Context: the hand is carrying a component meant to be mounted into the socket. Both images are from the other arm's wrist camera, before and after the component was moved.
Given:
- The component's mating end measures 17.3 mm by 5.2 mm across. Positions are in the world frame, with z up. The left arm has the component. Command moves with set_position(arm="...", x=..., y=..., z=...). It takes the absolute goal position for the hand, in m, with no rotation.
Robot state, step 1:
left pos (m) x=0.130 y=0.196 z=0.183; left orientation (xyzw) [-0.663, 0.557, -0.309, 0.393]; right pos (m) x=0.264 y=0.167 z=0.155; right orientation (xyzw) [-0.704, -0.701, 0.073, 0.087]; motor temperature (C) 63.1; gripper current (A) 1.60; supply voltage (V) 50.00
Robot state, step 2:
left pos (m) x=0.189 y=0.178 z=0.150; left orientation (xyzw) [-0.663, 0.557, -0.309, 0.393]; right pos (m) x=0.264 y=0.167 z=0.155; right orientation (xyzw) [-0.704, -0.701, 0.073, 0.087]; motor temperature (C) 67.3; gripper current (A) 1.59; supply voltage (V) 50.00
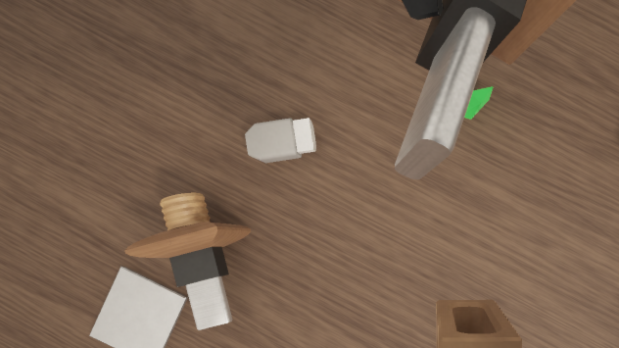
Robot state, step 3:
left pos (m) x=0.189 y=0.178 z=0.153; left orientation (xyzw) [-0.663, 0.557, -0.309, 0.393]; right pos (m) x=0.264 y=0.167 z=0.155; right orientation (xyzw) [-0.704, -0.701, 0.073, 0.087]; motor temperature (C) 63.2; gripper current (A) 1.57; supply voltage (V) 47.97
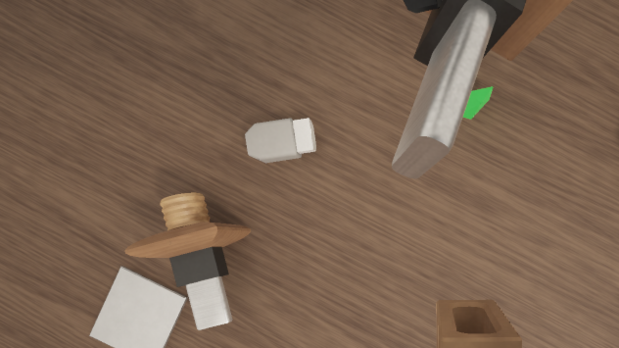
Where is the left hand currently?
x=0.189 y=0.178 z=0.153

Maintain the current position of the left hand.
set_position(arm="left", x=0.189, y=0.178, z=0.153)

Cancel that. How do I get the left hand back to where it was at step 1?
set_position(arm="left", x=0.130, y=0.196, z=0.183)

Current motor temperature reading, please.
63.2 C
